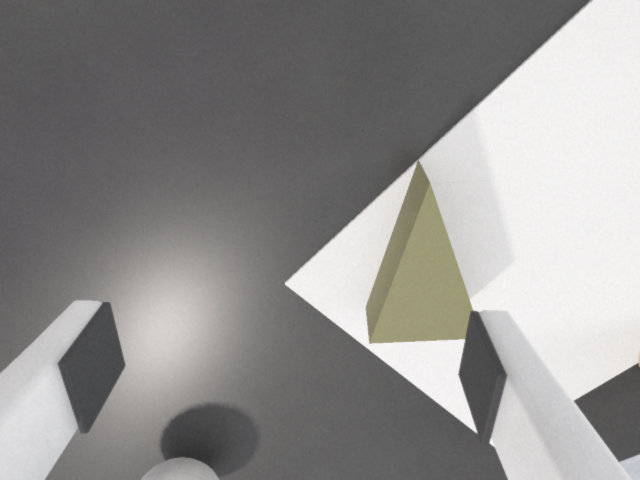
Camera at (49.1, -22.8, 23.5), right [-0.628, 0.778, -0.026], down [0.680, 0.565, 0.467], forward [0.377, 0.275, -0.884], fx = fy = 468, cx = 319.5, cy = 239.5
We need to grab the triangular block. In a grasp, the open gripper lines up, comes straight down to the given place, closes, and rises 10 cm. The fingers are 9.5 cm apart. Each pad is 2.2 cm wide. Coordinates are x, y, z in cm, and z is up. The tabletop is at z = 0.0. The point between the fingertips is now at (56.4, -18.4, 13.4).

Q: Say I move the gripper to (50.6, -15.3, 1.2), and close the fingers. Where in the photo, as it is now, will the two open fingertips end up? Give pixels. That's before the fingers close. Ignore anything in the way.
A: (336, 129) and (536, 133)

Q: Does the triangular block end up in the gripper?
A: No
